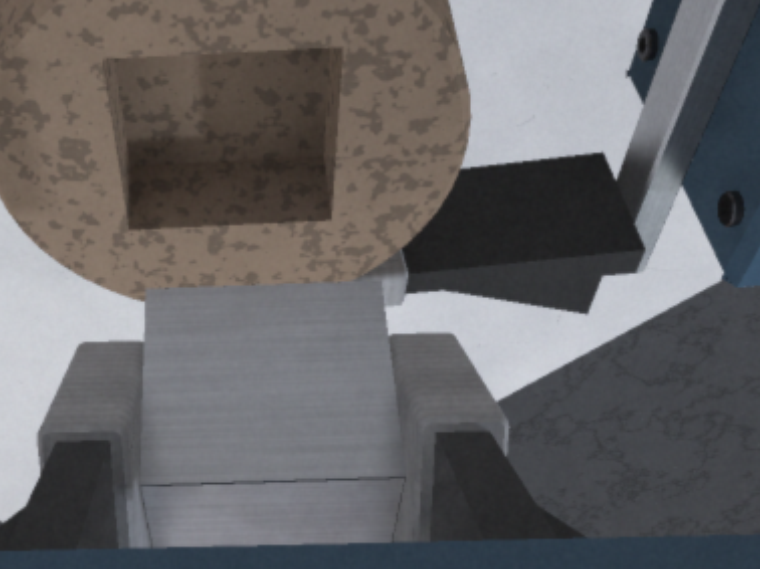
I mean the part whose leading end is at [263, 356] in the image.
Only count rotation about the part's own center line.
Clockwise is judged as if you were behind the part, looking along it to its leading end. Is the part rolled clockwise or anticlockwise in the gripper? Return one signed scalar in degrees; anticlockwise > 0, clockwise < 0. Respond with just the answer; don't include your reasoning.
0
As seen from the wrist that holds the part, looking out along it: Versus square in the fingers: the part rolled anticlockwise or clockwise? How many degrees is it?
0°
